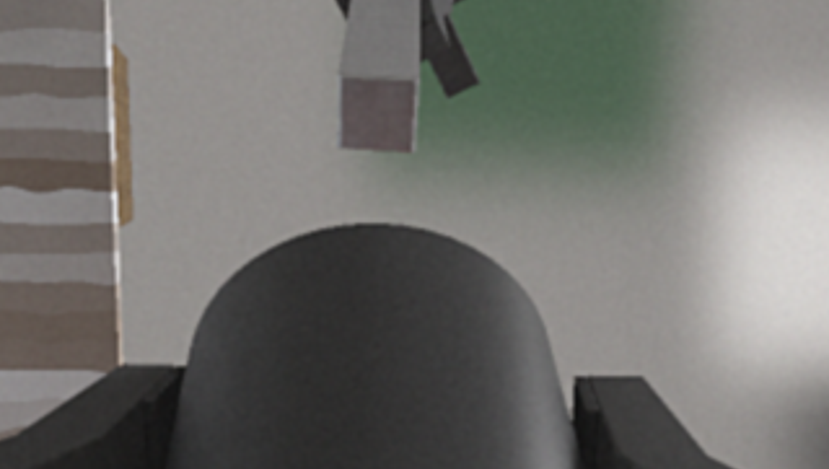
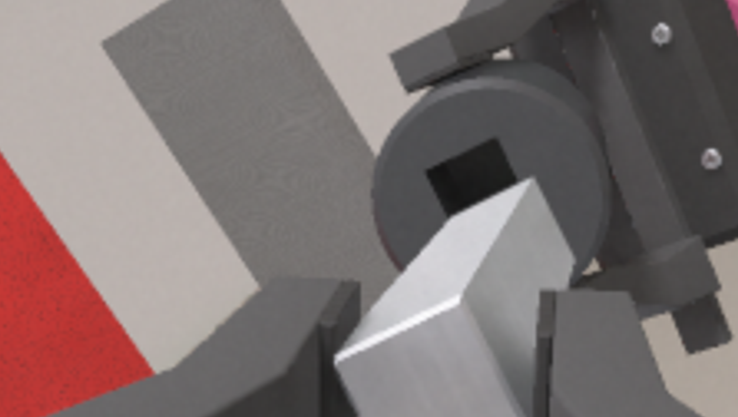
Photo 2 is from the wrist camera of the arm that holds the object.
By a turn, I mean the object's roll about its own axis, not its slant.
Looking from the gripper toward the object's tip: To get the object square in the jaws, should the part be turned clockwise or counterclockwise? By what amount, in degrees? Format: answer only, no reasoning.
28.9° clockwise
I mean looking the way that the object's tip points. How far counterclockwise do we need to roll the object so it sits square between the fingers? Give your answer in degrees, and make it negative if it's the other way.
-28.9
